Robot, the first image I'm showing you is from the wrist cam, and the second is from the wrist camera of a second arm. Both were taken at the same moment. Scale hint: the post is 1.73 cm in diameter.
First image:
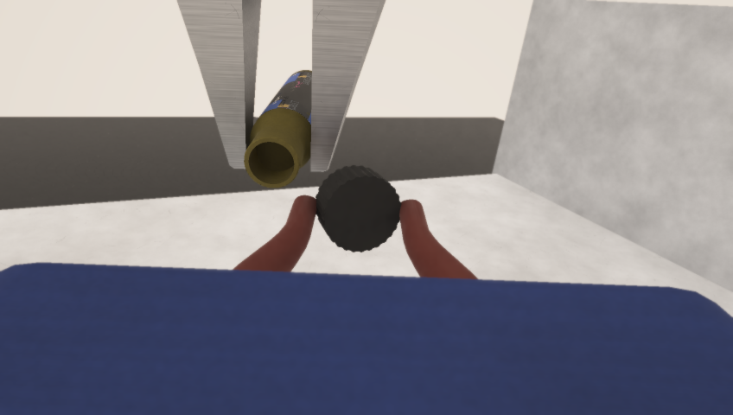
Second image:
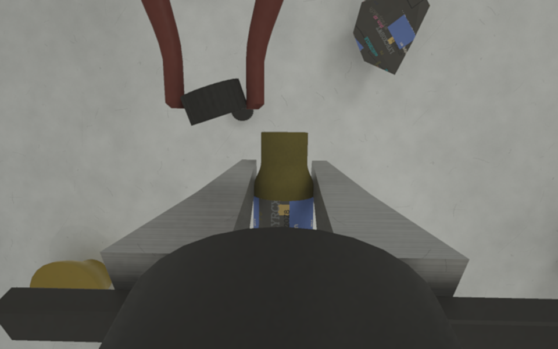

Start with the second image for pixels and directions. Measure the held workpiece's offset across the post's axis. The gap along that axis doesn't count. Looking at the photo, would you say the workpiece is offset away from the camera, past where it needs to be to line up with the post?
Yes
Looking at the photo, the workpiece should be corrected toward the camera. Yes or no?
Yes
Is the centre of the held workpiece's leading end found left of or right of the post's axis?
Left
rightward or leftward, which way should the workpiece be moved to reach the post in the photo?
rightward
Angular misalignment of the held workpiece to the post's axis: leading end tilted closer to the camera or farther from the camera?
Farther
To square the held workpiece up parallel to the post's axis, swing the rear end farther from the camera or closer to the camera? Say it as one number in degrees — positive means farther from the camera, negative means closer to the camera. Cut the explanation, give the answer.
4.5
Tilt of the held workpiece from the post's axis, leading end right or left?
Right
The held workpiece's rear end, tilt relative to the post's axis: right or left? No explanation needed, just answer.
Left
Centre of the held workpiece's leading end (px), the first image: [352, 201]
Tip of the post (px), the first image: [271, 163]
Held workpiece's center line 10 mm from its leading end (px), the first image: [362, 213]
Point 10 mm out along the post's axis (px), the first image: [264, 176]
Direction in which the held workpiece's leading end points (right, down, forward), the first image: [-0.31, -0.33, 0.89]
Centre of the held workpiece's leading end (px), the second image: [220, 116]
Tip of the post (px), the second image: [284, 131]
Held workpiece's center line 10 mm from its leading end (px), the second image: [211, 91]
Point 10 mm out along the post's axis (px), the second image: [285, 104]
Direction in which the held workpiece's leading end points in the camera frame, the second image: [0.31, 0.92, 0.23]
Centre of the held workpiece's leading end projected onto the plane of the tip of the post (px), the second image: [220, 131]
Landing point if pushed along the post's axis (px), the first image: [352, 193]
